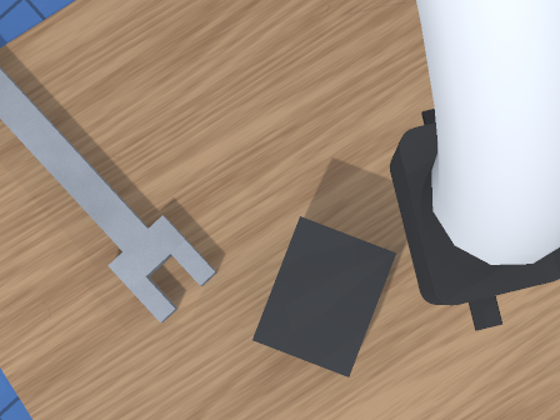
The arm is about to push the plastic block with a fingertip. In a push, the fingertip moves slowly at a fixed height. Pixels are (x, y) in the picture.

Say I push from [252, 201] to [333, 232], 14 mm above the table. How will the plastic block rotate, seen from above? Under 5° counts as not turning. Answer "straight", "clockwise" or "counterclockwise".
clockwise

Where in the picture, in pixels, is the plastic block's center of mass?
[324, 296]

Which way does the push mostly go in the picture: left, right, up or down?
right
